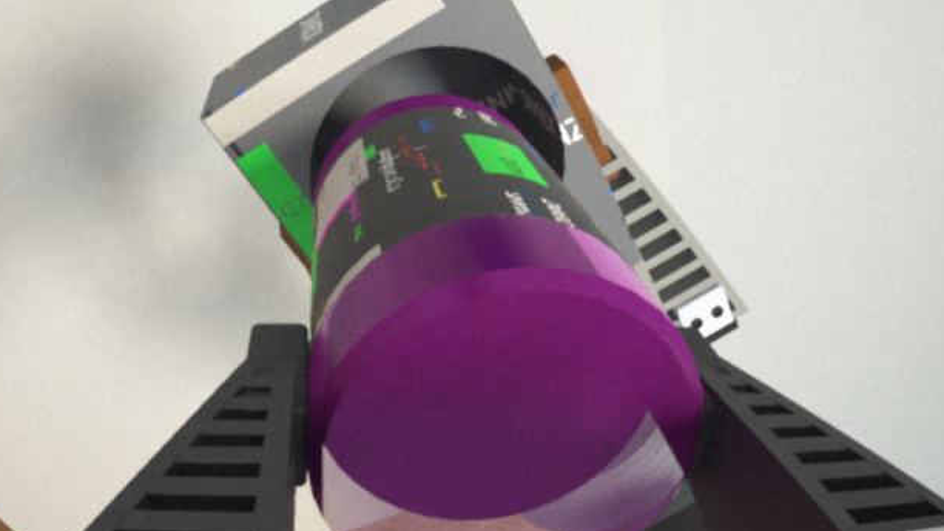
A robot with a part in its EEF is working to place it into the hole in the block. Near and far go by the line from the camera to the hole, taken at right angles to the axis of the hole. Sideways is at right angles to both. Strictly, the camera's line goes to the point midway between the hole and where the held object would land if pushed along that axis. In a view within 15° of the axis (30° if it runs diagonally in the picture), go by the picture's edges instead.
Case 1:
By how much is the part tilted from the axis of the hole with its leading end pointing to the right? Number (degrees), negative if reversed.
1
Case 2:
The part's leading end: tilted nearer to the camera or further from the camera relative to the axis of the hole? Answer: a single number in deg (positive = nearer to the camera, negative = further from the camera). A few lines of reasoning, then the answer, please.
Leading end at [430, 205]
50 mm back along its center line: [463, 303]
If it were straight, that would be at [474, 315]
The difference has a component of 14.8 px nearer to the camera
At about 4.84 px/mm, that's 14.8 / 4.84 = 3.1 mm
Its back end leans asin(3.1 / 50) = 4° that way, so its leading end points further from the camera
=> -4
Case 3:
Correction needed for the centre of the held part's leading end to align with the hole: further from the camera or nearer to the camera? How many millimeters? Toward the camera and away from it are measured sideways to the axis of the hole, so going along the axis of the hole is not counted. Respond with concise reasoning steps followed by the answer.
Leading end at [430, 205], hole at [440, 173]
Gap along the axis ≈ 4.1 mm
Pushed straight in, it lands at [427, 198]
Its miss has a component of 17.4 px further from the camera
Scale that way ≈ 3.94 px/mm
Offset = 17.4 / 3.94 = 4.4 mm
=> nearer, 4.4 mm
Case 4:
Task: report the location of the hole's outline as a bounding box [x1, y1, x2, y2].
[309, 46, 564, 287]
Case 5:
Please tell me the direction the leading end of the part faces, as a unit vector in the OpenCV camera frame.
[0.00, -0.52, 0.86]
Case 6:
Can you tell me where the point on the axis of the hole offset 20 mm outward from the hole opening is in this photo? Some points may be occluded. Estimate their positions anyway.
[456, 206]
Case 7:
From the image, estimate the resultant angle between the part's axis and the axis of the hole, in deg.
4°
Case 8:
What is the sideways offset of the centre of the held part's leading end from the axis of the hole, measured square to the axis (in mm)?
6.9 mm
